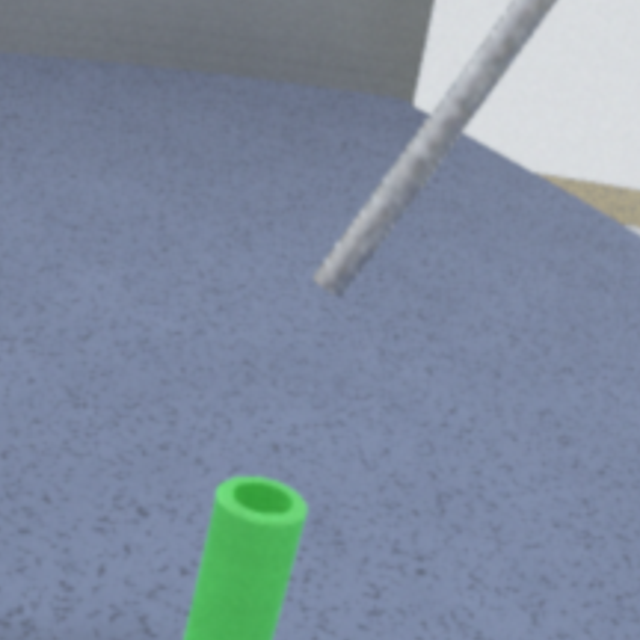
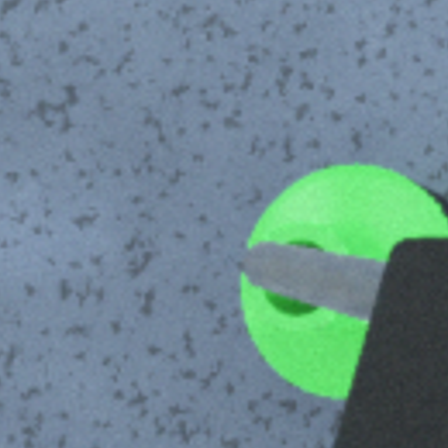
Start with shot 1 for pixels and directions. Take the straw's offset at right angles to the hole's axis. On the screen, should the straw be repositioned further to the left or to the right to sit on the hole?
It should be repositioned further to the left.
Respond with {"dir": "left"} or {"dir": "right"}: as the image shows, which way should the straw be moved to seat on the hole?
{"dir": "left"}
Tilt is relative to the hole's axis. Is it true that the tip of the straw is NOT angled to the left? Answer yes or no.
no
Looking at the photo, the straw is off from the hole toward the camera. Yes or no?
No
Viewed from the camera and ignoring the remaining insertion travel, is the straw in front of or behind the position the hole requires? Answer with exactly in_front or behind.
behind
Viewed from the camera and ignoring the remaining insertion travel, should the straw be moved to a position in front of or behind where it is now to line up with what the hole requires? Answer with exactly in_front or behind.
in_front
